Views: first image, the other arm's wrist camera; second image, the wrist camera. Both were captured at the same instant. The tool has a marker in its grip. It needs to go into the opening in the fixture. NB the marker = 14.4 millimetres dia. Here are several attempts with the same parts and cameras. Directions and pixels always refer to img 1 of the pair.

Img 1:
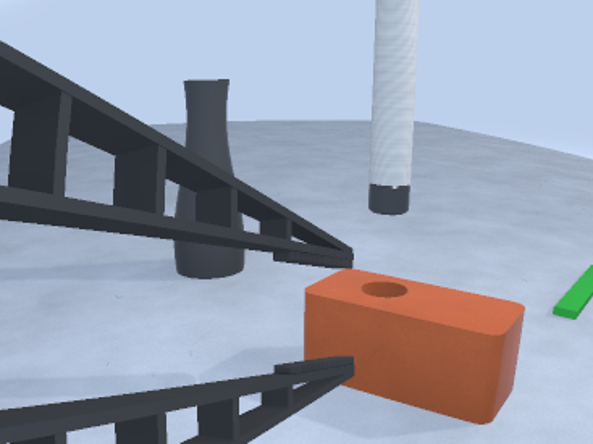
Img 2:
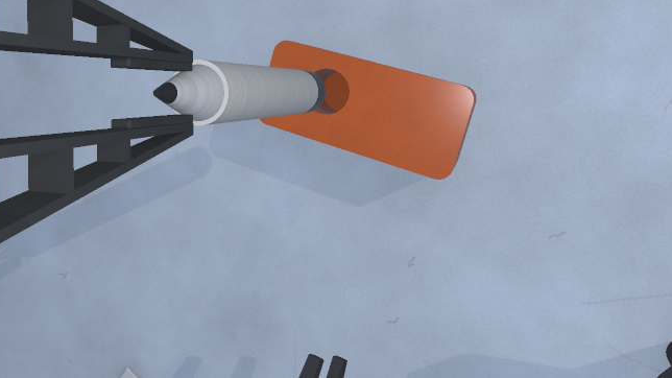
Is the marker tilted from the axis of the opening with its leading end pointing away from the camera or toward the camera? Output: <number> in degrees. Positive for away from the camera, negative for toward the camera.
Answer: 0

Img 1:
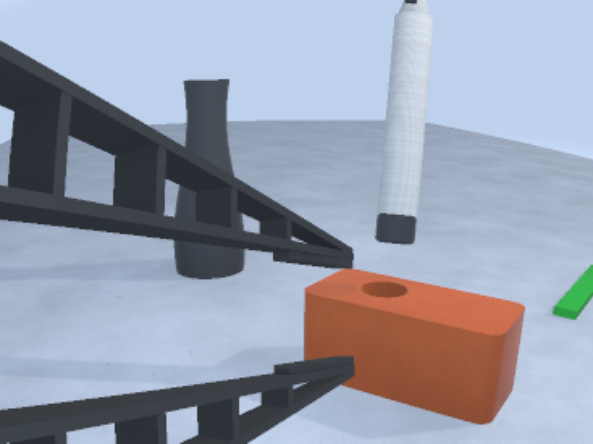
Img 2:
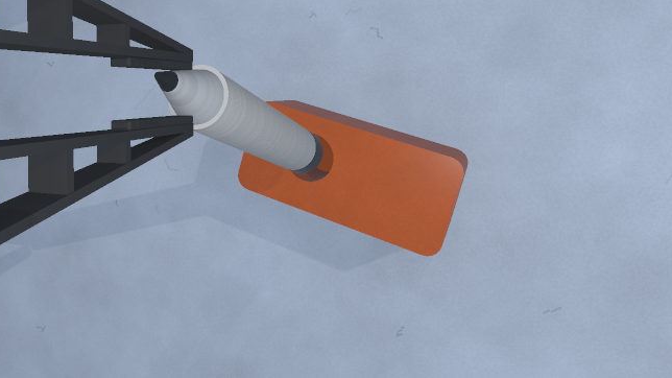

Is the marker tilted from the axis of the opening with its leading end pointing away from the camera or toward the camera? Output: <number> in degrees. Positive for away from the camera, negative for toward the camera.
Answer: -13

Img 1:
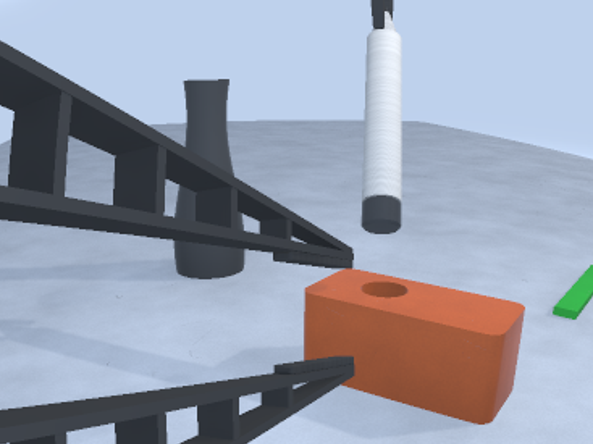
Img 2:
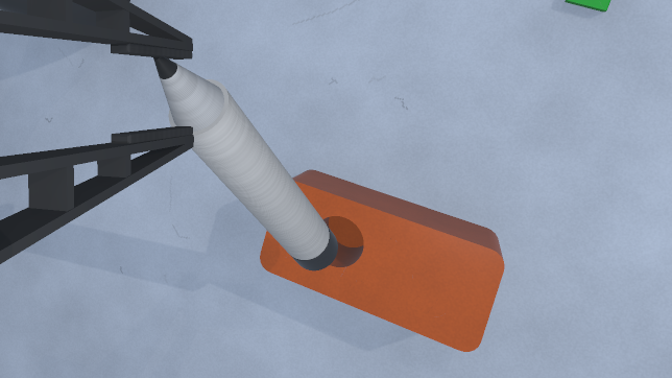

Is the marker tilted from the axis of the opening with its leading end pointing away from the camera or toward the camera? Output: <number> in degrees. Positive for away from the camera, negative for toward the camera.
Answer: -34
